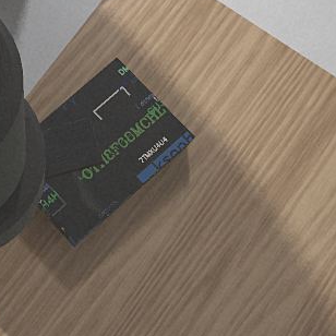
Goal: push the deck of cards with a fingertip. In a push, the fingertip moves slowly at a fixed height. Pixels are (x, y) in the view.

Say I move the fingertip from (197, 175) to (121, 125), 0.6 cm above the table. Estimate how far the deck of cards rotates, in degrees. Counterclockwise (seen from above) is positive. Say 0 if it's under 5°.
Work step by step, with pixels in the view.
In the view, it goes mostly left.
The center of mass is at (95, 151).
The push's line passes above the center of mass.
Pushing left, above the center of mass, turns it counterclockwise.
Answer: 37
